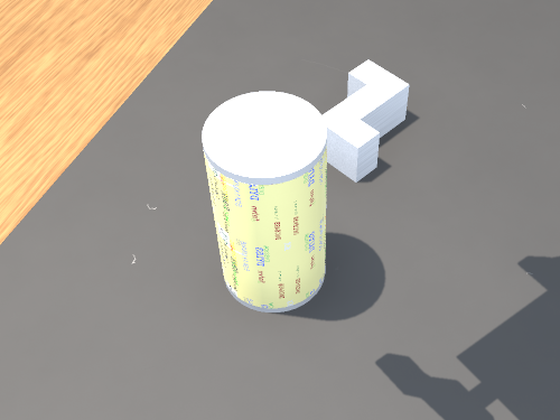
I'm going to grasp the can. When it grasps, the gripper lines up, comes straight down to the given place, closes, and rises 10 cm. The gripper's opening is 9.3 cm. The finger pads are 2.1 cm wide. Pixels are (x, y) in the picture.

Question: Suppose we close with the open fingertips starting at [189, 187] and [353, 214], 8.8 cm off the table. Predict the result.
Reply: It's held firmly, and lifts cleanly.
